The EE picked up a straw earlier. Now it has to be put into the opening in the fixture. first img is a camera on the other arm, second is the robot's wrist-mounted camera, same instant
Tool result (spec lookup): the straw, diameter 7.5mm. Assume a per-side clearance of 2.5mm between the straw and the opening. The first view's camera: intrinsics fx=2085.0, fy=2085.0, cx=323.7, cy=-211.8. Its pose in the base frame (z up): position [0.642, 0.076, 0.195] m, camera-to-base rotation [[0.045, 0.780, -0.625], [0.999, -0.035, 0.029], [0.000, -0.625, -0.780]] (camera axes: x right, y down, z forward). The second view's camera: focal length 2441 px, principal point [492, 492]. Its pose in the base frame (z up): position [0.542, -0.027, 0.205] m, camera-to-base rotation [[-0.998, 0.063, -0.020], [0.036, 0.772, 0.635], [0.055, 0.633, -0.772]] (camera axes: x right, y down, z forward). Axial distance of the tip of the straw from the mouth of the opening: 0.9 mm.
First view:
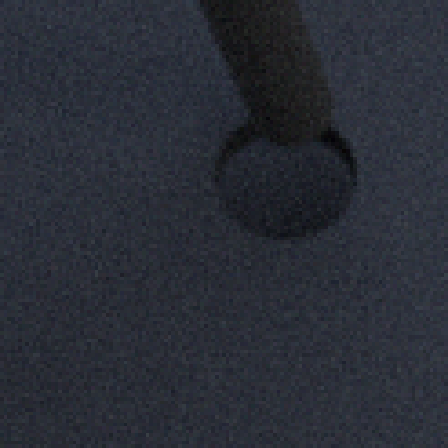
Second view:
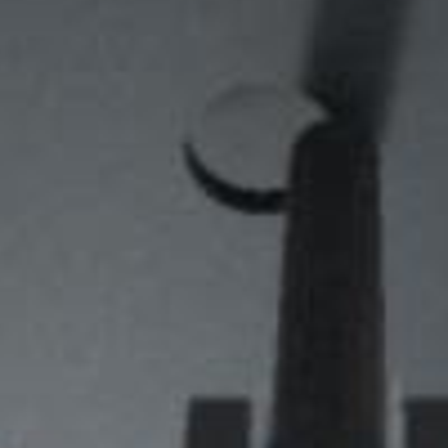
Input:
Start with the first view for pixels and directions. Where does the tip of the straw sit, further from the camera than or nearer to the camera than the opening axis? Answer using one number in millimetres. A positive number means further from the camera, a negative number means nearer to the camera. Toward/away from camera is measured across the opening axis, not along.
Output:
6
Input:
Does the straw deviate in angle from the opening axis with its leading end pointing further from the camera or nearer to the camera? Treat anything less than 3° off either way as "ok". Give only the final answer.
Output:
ok
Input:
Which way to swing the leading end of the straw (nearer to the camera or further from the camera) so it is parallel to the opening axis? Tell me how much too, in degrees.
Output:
0°
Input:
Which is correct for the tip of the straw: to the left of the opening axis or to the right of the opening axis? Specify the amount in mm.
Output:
1 mm right
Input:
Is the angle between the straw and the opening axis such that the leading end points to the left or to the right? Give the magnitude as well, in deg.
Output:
11° right
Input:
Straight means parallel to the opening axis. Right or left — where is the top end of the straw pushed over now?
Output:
It is pushed over to the left.
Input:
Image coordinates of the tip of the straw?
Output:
[292, 109]
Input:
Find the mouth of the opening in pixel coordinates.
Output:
[285, 174]
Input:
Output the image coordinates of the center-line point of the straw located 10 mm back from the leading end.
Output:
[268, 50]
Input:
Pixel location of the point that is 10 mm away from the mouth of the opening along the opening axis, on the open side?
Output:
[283, 115]
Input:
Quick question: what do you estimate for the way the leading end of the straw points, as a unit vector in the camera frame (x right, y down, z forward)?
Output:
[0.19, 0.61, 0.77]
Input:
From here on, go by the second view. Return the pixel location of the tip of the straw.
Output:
[334, 161]
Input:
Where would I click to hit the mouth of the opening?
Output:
[261, 151]
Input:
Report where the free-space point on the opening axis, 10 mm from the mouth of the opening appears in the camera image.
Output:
[259, 218]
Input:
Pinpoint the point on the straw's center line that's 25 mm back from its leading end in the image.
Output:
[332, 284]
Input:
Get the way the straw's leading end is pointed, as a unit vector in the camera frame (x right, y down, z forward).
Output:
[-0.05, -0.47, 0.88]
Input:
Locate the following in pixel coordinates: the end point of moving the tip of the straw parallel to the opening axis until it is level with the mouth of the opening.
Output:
[334, 156]
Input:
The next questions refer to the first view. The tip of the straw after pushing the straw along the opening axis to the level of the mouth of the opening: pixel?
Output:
[293, 114]
